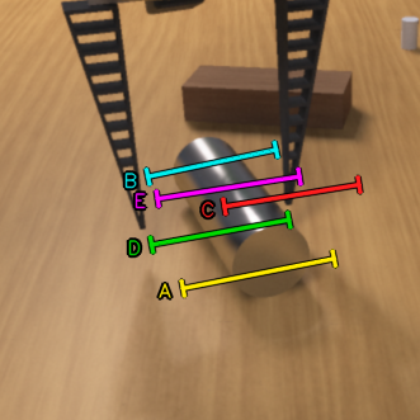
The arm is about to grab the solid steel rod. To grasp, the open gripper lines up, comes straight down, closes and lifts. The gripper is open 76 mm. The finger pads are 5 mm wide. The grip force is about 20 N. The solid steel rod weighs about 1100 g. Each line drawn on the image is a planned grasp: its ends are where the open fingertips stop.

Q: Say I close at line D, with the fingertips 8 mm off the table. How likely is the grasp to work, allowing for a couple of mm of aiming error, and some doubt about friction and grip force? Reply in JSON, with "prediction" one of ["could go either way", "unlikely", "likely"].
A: {"prediction": "likely"}
